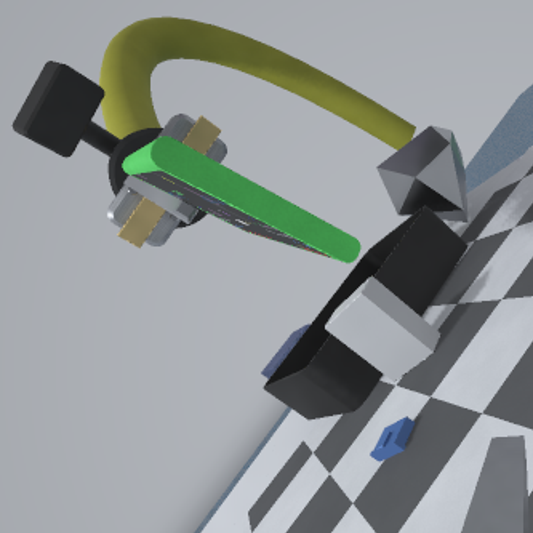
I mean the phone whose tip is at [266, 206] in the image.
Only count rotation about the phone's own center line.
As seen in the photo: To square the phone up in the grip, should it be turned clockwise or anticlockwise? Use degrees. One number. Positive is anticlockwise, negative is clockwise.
-7.9
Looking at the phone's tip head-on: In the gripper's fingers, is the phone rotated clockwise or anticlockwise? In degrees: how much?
7.9 degrees anticlockwise
